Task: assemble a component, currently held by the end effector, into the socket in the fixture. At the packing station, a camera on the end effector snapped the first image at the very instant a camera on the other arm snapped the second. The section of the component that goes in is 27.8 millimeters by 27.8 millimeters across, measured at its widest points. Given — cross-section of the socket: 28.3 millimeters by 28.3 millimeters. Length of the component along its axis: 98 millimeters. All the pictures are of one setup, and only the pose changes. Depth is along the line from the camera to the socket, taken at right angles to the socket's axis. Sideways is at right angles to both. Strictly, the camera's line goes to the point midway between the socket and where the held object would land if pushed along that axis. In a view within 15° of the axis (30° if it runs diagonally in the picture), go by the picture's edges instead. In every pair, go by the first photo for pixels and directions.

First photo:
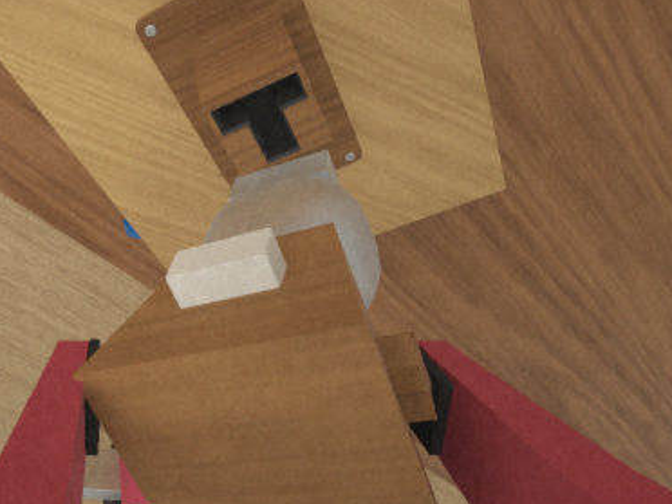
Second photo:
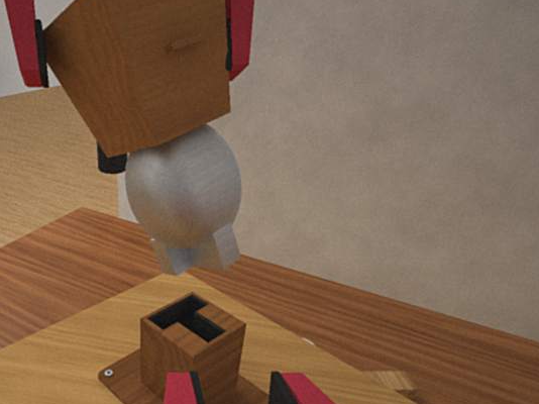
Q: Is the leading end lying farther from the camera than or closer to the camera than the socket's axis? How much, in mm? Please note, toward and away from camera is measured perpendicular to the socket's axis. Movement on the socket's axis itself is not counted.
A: 5.6 mm farther
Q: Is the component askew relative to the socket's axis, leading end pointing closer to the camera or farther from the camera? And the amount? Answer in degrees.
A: 20° farther

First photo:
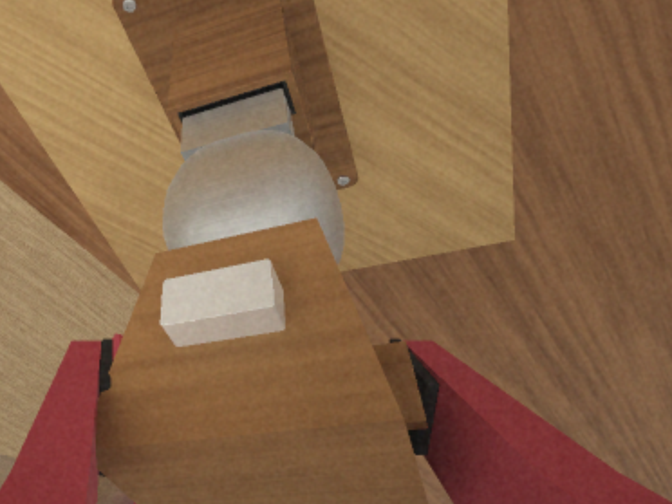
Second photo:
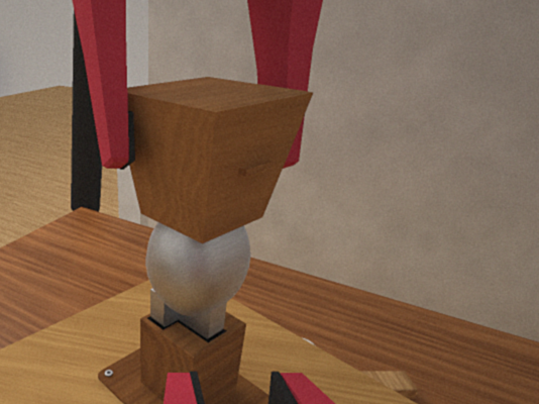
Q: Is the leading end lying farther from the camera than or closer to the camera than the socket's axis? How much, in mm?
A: 0.0 mm
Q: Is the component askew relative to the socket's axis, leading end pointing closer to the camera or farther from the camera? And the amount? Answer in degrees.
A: 0°
